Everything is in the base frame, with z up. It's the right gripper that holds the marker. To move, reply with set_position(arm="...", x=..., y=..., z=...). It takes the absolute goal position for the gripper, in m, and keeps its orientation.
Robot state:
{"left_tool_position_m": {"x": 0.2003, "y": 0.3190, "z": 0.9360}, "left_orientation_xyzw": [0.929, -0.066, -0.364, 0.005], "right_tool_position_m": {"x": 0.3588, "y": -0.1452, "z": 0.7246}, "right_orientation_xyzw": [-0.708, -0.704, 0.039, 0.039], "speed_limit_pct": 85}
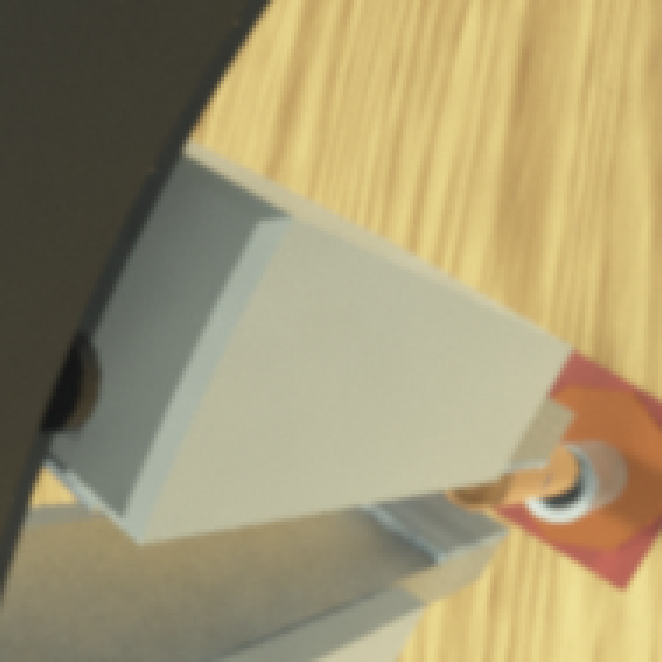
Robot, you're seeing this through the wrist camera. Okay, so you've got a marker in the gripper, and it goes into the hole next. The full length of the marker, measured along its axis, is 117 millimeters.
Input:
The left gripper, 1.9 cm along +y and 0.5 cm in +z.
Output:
set_position(arm="left", x=0.2003, y=0.3380, z=0.9410)
